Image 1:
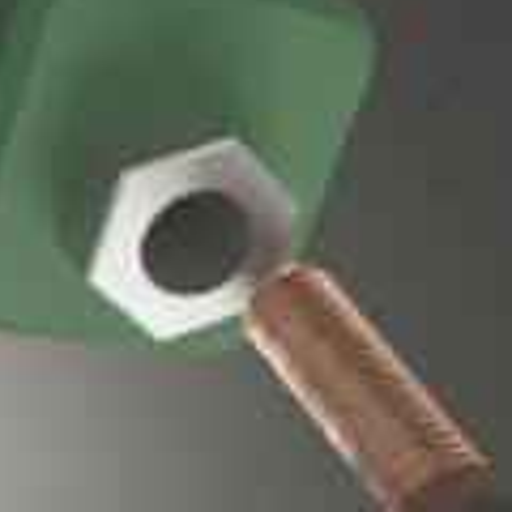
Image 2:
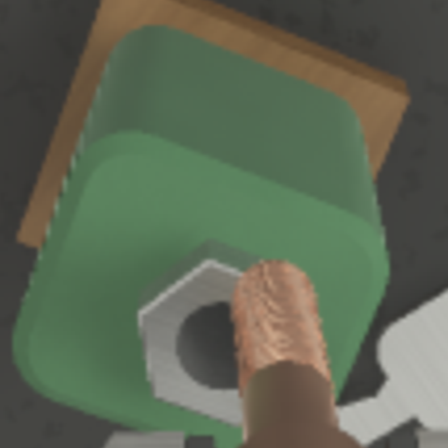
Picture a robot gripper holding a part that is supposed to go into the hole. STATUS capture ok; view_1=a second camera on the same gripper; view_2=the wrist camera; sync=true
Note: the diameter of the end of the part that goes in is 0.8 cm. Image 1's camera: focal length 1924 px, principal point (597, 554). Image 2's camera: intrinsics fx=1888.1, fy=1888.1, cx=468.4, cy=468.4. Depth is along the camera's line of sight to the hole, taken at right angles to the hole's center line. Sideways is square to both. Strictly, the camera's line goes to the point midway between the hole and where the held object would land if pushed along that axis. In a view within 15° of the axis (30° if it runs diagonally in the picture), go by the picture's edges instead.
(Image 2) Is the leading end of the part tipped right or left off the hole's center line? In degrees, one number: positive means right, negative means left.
-2.1
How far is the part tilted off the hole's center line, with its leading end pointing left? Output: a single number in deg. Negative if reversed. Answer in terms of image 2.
2.1
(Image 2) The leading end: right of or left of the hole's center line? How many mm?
Right, 4.8 mm
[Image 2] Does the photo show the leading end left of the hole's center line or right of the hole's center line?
Right
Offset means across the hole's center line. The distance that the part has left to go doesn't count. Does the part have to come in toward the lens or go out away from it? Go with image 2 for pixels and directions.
out
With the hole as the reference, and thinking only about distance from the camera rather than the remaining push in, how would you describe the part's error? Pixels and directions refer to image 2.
Closer to the camera than the target
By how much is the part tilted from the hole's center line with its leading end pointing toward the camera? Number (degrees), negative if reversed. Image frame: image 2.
0.0
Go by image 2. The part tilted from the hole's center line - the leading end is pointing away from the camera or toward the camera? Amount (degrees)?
0.0 degrees
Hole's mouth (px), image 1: (197, 244)
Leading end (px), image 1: (289, 304)
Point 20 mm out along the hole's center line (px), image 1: (309, 382)
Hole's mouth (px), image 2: (223, 346)
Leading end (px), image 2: (273, 297)
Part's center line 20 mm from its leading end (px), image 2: (283, 373)
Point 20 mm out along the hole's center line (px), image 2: (219, 426)
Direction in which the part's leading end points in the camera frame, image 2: [-0.14, -0.41, 0.90]
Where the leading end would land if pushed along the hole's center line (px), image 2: (273, 286)
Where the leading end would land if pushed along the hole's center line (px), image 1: (272, 283)
